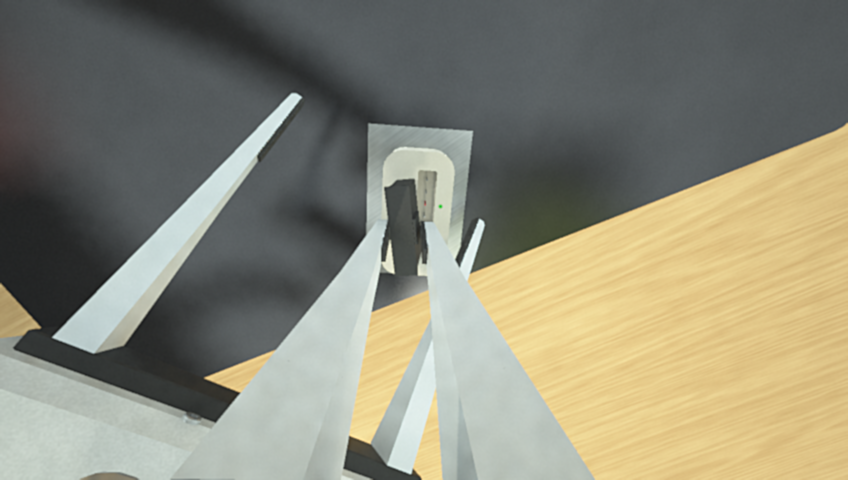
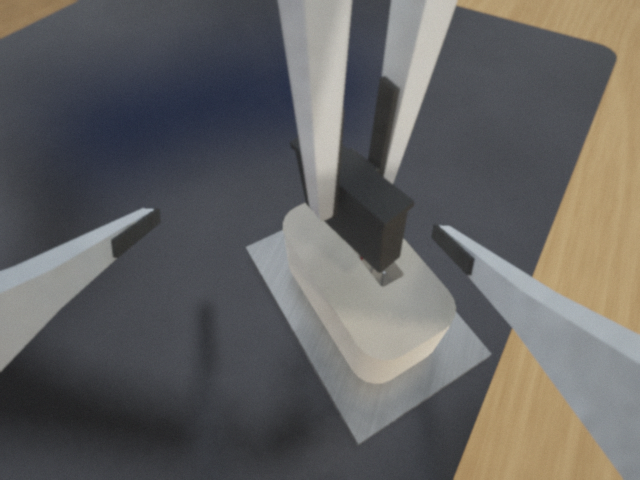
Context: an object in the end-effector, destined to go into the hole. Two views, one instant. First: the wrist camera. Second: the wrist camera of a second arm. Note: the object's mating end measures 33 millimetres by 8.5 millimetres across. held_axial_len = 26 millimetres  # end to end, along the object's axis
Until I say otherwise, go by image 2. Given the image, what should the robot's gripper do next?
Swing the object's tail end 4.2 degrees right and 3.3 degrees to the far side, pivoting on its leading end. Turn it 8.9 degrees clockwise, as seen from its tail end. Move the object 4.6 mm right and 6.2 mm to the far side. Then guide it straight in.
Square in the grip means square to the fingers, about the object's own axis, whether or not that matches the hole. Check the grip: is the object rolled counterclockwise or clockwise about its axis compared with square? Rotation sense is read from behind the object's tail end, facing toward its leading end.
counterclockwise
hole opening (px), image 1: (425, 205)
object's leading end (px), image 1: (409, 216)
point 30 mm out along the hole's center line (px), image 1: (427, 221)
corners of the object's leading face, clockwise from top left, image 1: (395, 179), (415, 178), (422, 251), (403, 252)
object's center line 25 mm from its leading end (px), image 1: (401, 232)
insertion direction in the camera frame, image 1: [-0.02, -0.31, 0.95]
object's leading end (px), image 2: (350, 228)
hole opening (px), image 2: (363, 243)
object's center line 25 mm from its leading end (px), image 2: (347, 171)
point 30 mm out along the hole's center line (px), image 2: (372, 181)
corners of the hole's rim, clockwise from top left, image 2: (326, 214), (348, 204), (405, 275), (381, 288)
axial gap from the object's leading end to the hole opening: 15.9 mm
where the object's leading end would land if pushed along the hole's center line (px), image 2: (347, 257)
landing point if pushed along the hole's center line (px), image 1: (409, 208)
